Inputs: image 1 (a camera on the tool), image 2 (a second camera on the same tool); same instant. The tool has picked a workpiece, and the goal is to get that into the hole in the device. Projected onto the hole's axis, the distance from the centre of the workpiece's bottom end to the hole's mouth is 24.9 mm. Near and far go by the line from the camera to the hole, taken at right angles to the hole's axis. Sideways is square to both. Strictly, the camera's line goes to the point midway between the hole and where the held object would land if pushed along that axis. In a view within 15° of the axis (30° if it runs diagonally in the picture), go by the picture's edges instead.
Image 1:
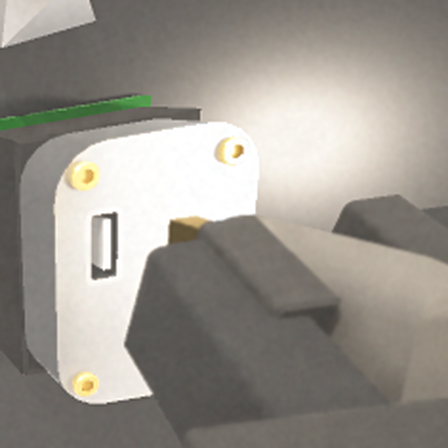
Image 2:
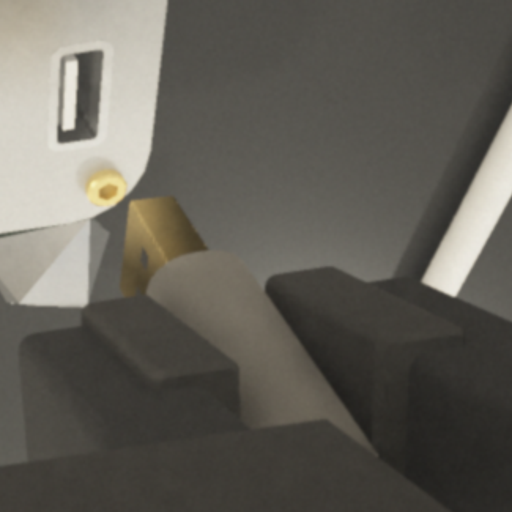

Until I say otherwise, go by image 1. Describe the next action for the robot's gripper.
Shift the workpiece 3 mm toward the bottom of the picture and 2 mm away from the viewer. Then push it straight in.
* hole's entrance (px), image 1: (104, 246)
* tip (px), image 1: (179, 255)
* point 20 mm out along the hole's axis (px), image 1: (161, 273)
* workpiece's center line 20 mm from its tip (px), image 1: (270, 291)
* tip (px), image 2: (145, 242)
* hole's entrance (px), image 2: (79, 98)
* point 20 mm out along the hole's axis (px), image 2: (132, 185)
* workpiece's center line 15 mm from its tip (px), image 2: (199, 336)
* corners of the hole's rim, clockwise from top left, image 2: (59, 55), (104, 48), (97, 138), (56, 144)
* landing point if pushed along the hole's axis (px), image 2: (78, 126)
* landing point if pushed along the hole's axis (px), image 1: (104, 225)
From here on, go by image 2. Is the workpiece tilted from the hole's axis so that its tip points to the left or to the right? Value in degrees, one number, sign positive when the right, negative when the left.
0
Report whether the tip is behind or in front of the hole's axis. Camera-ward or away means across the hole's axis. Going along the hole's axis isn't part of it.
behind
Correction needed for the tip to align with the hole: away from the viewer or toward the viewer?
toward
